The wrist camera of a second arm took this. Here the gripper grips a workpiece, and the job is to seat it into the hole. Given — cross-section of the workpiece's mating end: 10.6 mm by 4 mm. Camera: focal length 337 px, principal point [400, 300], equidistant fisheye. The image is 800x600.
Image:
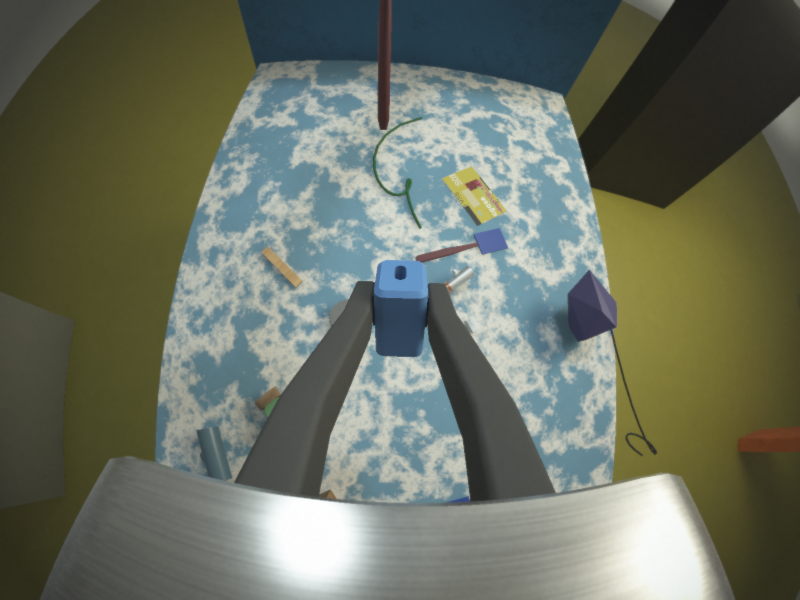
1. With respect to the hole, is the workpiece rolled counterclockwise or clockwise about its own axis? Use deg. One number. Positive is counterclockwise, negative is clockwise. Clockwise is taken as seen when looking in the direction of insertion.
6
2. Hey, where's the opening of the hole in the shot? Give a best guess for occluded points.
[400, 272]
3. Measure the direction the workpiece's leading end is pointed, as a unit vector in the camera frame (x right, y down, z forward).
[-0.02, 0.81, 0.58]
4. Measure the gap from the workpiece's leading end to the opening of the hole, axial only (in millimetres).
62
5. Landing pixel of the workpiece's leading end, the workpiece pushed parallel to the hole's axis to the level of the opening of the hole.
[383, 271]
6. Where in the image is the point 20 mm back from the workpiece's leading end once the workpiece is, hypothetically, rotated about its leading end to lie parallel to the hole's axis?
[383, 75]
